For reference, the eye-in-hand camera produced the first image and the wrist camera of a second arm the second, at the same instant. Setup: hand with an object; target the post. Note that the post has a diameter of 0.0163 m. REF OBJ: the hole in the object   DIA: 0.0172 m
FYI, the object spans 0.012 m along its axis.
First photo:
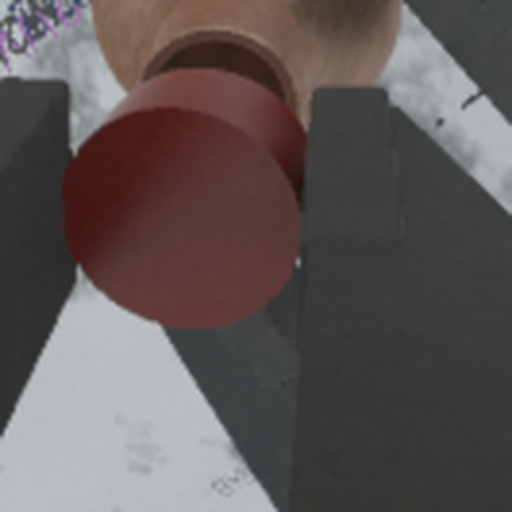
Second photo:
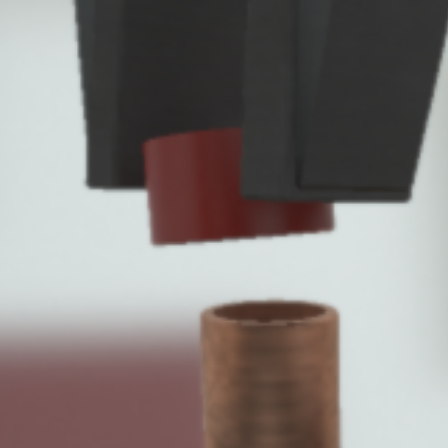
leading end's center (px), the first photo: [207, 173]
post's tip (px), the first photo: [217, 104]
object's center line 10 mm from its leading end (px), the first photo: [182, 214]
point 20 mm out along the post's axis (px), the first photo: [195, 184]
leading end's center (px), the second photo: [243, 238]
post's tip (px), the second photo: [269, 311]
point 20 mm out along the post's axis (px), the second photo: [266, 139]
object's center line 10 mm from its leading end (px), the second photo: [236, 150]
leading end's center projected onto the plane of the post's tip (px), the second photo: [245, 315]
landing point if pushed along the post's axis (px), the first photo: [216, 139]

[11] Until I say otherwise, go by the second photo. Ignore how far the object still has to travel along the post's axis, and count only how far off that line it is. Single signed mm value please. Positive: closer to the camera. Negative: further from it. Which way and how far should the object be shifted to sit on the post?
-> -2

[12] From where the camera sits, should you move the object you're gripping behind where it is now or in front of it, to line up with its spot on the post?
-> Behind

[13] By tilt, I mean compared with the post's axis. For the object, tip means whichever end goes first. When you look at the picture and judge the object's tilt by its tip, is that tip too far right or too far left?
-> The tip is too far right.

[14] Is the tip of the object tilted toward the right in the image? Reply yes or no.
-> yes

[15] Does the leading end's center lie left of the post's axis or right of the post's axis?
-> left

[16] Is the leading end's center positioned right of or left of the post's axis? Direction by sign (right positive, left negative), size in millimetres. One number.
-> -3

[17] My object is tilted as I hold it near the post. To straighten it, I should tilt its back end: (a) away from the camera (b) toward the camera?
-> b

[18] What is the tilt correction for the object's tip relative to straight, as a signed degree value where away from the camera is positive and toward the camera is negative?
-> +6°
